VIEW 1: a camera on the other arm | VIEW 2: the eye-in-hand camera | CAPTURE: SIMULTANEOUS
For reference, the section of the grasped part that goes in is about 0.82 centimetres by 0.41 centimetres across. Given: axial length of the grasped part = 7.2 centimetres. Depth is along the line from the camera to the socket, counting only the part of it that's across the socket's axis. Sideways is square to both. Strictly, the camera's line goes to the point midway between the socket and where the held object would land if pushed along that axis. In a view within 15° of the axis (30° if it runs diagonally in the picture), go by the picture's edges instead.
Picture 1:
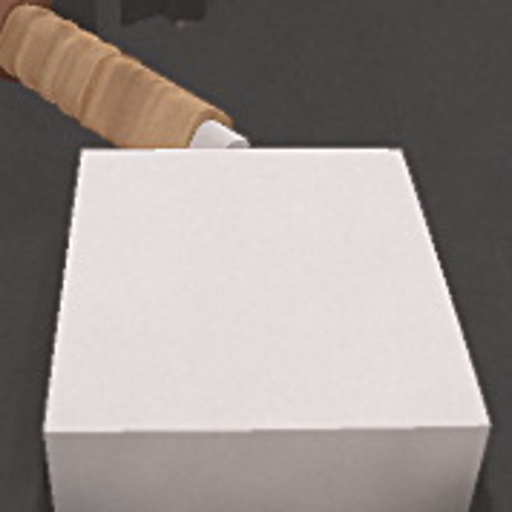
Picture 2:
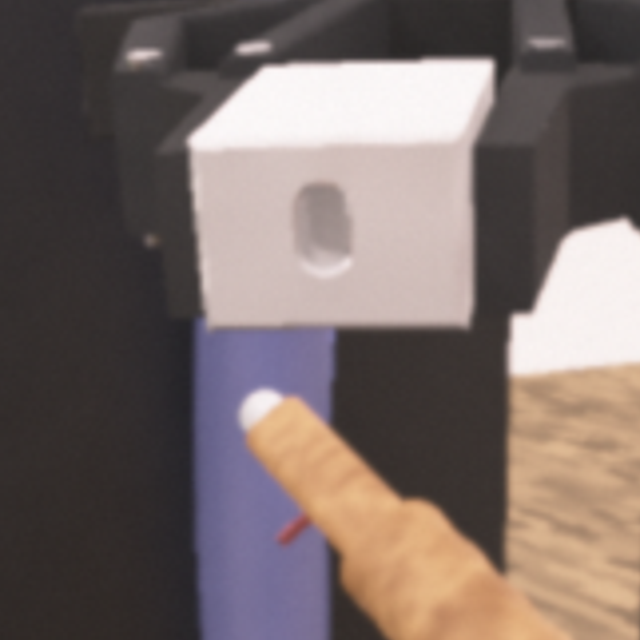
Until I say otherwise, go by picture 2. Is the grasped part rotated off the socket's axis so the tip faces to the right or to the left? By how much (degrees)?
left, 29°
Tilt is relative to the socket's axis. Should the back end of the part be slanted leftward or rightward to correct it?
It should be slanted leftward.
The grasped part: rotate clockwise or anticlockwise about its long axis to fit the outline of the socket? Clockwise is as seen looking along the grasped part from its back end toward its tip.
clockwise
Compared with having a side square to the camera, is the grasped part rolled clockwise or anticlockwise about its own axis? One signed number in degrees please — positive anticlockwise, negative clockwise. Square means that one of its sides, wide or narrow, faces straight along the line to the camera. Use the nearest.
-2
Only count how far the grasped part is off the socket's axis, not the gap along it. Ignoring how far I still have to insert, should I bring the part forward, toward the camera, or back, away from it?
I should bring it forward.
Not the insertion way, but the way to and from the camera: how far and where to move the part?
8 mm closer to the camera
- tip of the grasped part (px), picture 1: [229, 169]
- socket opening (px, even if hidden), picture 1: [244, 237]
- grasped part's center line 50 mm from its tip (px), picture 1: [36, 46]
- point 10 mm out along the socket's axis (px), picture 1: [239, 181]
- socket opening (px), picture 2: [323, 229]
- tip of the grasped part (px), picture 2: [273, 426]
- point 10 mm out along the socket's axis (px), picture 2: [303, 261]
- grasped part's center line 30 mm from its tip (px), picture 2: [426, 587]
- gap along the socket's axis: 28 mm
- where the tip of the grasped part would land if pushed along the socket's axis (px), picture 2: [329, 311]
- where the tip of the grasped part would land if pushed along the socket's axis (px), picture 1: [240, 315]
